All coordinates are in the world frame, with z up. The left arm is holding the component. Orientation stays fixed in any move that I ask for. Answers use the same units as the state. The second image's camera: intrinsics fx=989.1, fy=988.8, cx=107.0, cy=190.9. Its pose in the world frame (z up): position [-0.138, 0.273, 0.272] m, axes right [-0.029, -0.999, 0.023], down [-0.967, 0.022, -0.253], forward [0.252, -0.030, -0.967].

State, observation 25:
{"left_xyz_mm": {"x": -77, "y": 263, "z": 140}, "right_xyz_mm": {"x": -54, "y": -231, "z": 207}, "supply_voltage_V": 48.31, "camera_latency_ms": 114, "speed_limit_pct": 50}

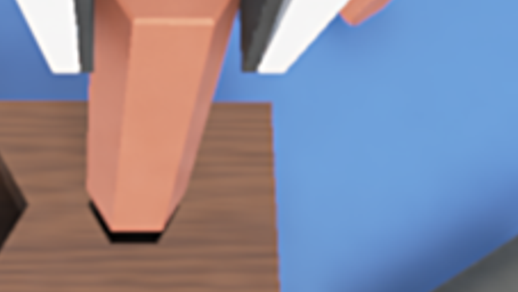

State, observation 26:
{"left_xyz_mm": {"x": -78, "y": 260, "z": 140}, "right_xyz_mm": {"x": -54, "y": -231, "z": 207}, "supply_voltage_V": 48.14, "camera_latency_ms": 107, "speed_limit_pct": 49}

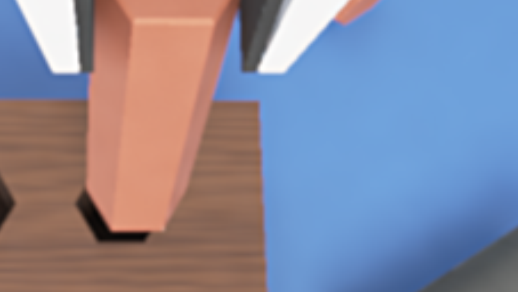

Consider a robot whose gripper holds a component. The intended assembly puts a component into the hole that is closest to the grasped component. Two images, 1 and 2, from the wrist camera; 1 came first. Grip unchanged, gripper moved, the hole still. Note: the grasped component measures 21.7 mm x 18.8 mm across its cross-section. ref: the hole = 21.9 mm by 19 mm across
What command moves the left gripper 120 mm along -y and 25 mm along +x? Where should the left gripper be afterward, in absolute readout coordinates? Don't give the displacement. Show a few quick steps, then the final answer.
Now at {"x": -78, "y": 260, "z": 140}
Move by {"x": 25, "y": -120, "z": 0}
x: -78 + 25 = -53
y: 260 - 120 = 140
z: 140 + 0 = 140
Answer: {"x": -53, "y": 140, "z": 140}
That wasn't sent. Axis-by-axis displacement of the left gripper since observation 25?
{"x": -1, "y": -3, "z": 0}
